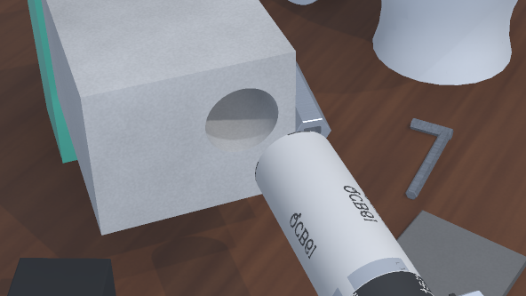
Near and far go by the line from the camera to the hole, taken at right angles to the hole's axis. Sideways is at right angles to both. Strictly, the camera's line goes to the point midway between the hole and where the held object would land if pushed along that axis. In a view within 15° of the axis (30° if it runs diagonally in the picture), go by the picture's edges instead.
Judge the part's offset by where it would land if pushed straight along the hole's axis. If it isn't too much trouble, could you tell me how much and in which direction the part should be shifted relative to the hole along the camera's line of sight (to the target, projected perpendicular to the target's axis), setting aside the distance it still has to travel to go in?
9.5 mm away from the camera

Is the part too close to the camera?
Yes.

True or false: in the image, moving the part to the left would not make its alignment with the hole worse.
True

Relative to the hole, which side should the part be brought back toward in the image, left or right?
Left
